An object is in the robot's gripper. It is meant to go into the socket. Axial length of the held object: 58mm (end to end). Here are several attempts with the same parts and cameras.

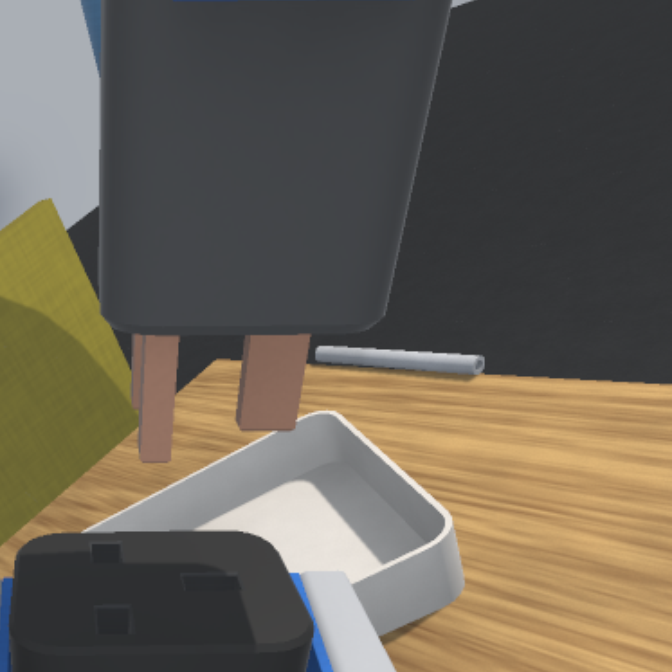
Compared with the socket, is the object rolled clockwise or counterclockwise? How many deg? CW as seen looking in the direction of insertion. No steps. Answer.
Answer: Clockwise, 2 degrees

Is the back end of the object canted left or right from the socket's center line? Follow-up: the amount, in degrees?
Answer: 0 degrees

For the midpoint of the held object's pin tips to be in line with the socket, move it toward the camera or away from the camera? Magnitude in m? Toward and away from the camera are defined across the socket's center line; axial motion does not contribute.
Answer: Toward, 0.0010 m

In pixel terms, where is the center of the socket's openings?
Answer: [167, 582]

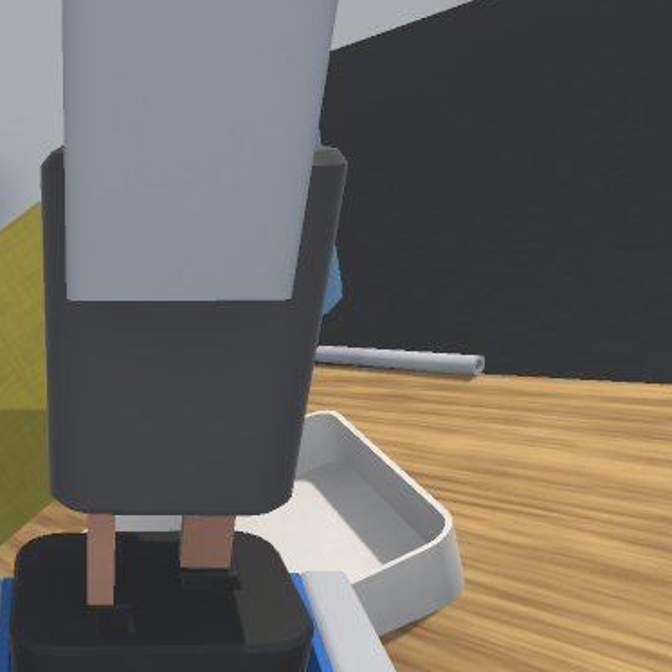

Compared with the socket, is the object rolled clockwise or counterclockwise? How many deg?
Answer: Clockwise, 4 degrees

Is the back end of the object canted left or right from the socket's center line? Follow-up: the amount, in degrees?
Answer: 0 degrees

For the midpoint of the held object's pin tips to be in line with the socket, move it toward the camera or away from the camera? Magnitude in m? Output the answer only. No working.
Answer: Toward, 0.0018 m

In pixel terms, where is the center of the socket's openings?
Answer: [167, 582]

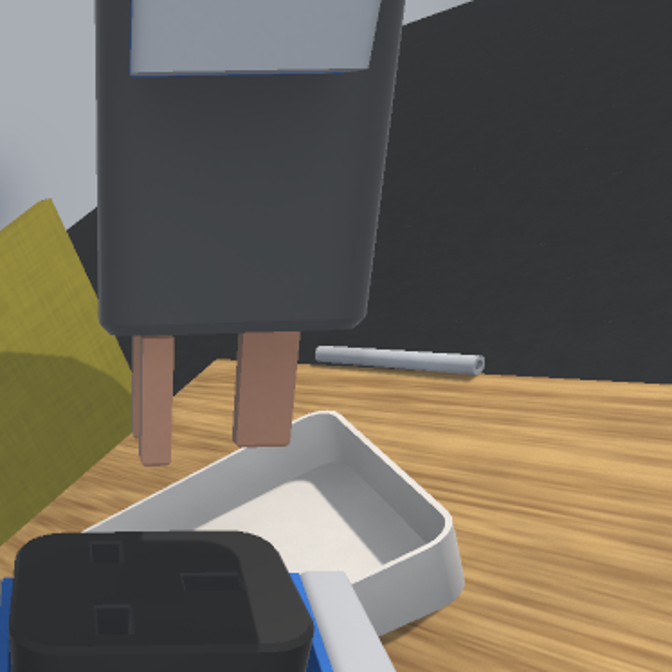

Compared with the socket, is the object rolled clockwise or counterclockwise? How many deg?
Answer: Clockwise, 2 degrees

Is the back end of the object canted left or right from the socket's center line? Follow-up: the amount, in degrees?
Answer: Left, 3 degrees

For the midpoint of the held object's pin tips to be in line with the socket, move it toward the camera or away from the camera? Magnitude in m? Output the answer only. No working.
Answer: Toward, 0.0043 m

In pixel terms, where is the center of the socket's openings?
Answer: [167, 582]

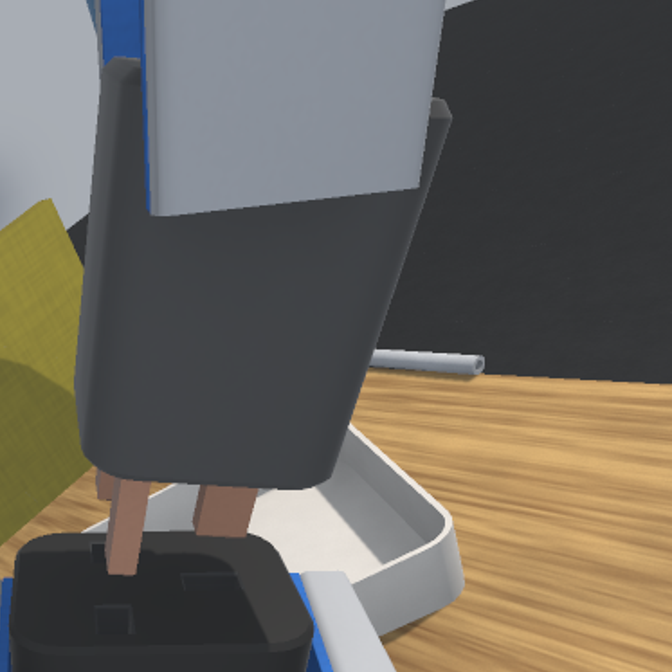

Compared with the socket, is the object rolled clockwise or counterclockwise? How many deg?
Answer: Counterclockwise, 2 degrees

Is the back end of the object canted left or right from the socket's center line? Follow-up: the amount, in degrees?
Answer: Right, 6 degrees

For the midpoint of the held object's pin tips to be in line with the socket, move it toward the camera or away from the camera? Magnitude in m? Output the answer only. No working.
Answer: Toward, 0.0003 m

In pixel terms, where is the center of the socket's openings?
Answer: [167, 582]
